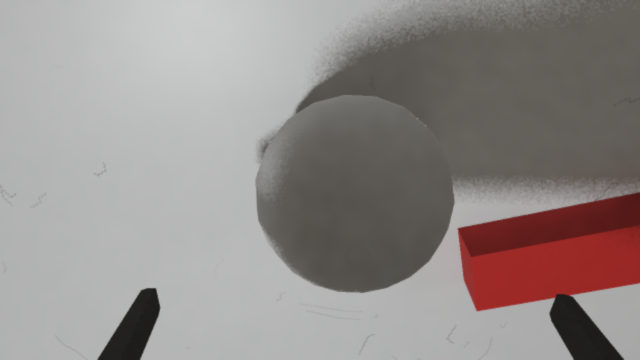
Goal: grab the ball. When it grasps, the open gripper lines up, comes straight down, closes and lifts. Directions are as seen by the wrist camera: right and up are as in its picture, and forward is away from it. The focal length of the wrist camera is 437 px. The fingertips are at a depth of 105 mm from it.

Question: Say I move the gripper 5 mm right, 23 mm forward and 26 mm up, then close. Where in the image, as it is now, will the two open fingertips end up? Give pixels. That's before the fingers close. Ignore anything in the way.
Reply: [203, 187] and [528, 192]

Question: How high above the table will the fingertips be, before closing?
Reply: 32 mm

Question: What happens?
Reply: It's held firmly, and lifts cleanly.
